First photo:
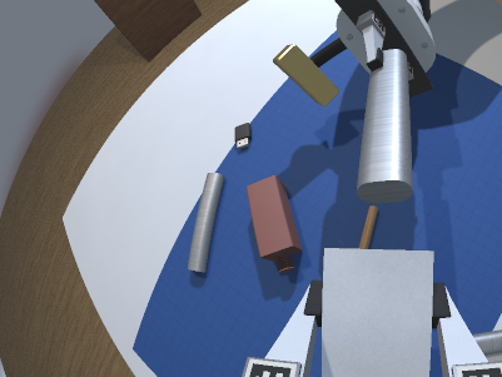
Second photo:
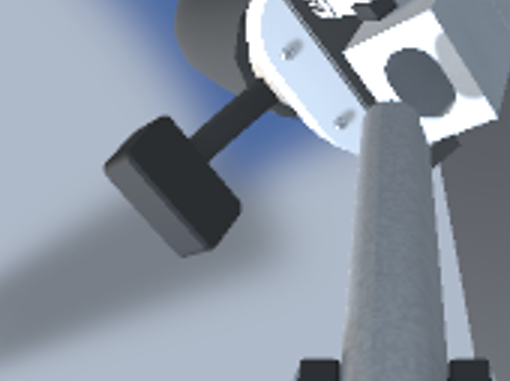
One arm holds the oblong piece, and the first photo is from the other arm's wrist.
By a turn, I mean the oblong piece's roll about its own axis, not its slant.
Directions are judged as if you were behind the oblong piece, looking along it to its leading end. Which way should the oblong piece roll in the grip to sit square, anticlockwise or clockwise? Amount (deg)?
clockwise, 19.1°
